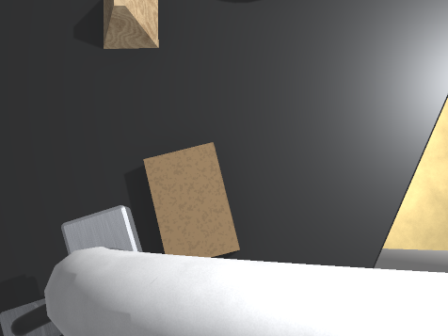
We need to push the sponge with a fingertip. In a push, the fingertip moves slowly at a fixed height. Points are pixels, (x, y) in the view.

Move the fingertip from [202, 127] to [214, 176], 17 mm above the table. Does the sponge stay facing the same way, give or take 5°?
No.
